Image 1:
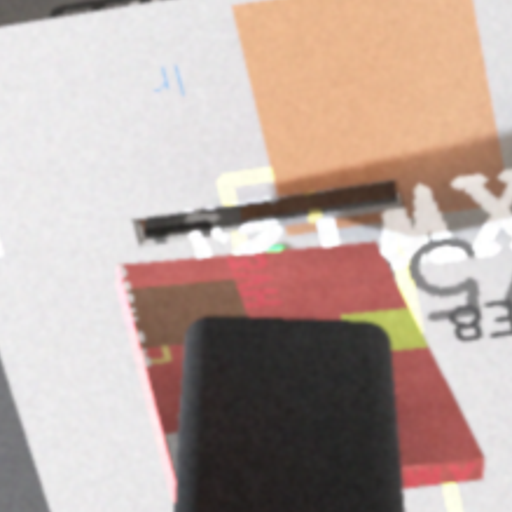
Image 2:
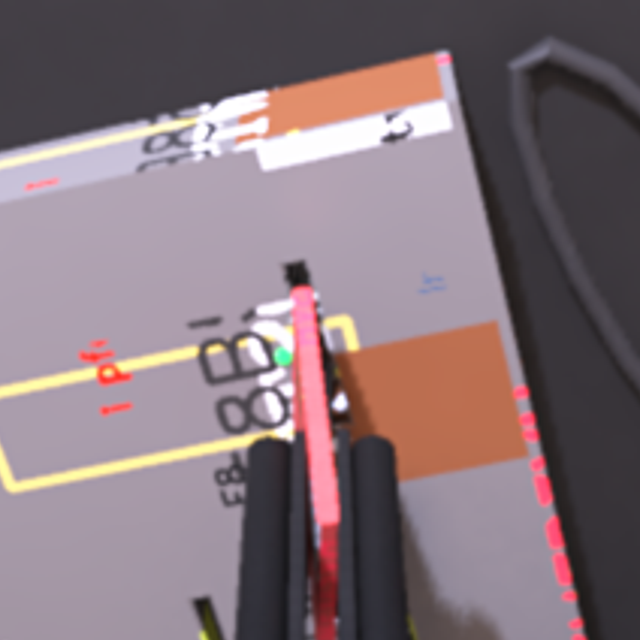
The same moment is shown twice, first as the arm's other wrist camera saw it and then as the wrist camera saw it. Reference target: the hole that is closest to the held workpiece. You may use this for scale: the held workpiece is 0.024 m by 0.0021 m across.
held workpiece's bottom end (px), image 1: (247, 261)
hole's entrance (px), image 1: (267, 213)
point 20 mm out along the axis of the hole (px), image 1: (259, 358)
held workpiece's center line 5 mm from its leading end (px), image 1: (259, 291)
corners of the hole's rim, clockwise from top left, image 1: (136, 221), (394, 183), (399, 205), (142, 243)
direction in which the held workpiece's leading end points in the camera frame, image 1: [-0.21, -0.32, 0.92]
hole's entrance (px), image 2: (318, 348)
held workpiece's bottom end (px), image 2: (301, 358)
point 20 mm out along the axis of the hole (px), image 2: (317, 450)
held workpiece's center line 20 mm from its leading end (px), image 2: (316, 496)
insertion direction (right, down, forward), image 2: [0.02, -0.38, 0.92]
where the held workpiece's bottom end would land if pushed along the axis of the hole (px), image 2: (301, 337)
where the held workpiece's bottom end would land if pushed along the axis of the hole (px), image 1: (249, 230)
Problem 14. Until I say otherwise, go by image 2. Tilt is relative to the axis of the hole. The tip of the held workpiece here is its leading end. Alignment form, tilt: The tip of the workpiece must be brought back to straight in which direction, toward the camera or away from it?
The tip must be brought back 14° away from the camera.
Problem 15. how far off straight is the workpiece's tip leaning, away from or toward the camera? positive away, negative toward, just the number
-14°
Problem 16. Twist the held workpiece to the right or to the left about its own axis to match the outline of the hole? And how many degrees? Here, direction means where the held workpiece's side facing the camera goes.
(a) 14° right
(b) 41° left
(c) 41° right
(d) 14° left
d
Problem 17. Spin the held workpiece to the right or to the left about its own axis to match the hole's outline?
left
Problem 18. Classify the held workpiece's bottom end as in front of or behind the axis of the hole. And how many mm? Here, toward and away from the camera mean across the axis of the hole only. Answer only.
1.5 mm in front
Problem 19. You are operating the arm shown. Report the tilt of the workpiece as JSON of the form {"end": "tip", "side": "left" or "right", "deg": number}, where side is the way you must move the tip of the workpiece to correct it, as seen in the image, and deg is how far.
{"end": "tip", "side": "right", "deg": 6}
